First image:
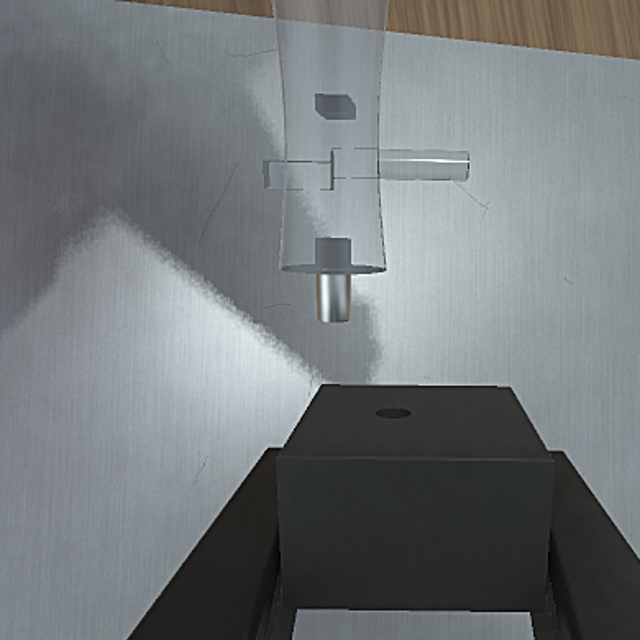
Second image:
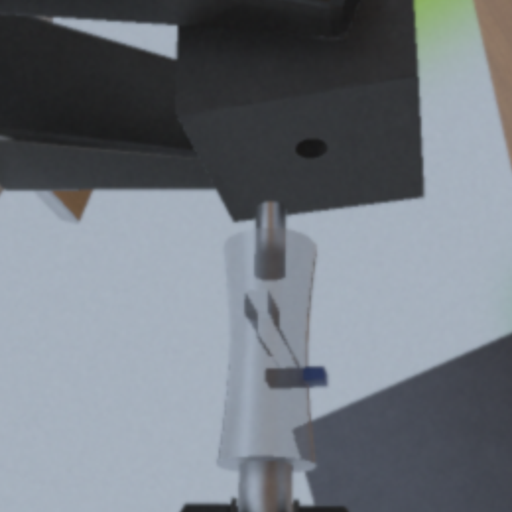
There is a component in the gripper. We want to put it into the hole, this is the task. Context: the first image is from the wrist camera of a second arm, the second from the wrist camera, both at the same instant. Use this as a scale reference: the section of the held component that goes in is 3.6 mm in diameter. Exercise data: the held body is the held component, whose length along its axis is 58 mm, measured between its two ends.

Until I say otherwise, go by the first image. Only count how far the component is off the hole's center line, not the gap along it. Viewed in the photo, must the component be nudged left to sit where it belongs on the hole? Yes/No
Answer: No

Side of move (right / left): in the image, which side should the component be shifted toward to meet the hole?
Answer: Right

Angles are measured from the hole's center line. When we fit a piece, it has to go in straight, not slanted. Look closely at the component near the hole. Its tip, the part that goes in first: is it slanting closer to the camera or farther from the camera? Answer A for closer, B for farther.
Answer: B

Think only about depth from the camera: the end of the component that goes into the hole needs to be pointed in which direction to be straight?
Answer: Toward the camera

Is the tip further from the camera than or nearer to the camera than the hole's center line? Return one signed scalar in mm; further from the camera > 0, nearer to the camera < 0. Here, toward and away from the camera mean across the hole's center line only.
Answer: -3.5

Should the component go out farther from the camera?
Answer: Yes

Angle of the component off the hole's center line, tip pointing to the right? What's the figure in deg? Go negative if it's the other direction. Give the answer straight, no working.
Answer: -1
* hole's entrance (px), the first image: x=393, y=413
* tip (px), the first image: x=333, y=319
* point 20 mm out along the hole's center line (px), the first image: x=393, y=232
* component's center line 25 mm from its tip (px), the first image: x=331, y=51
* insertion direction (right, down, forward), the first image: [-0.01, 0.97, 0.25]
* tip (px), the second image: x=271, y=209
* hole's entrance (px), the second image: x=311, y=148
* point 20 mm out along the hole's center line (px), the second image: x=315, y=296
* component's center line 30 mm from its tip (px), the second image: x=266, y=461
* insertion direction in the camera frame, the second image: [-0.01, -0.98, 0.22]
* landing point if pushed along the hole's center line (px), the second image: x=270, y=124
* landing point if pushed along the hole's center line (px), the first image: x=336, y=423
